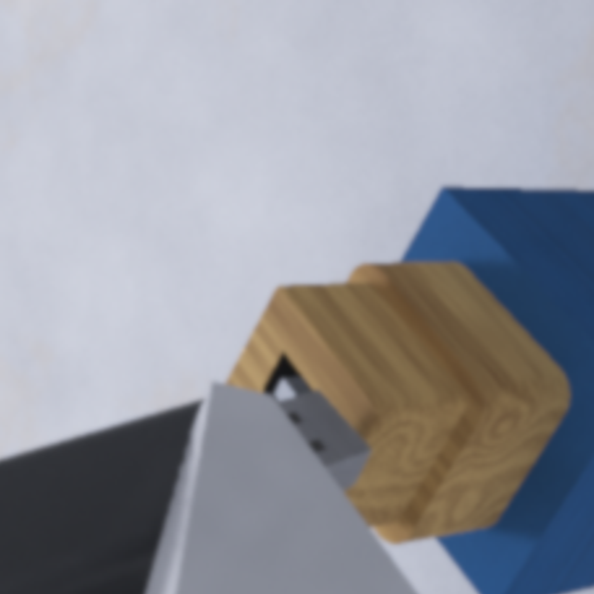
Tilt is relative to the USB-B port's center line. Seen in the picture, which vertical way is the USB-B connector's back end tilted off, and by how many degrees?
Down, 8.5°
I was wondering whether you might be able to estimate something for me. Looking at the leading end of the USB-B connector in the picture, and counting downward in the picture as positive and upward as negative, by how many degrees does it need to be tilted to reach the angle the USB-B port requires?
+8.5°
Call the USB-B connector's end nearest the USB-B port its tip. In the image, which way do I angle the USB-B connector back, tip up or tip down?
Tip down
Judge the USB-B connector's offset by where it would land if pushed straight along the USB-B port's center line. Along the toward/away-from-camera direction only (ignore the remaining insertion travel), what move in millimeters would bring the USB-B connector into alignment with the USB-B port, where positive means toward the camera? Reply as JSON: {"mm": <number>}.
{"mm": -8}
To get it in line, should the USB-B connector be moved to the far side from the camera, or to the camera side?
To the far side from the camera, 8 mm.
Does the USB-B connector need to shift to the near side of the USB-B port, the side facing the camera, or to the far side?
far
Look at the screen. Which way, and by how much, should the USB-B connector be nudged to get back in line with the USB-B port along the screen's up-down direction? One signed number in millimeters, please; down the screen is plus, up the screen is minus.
-4 mm
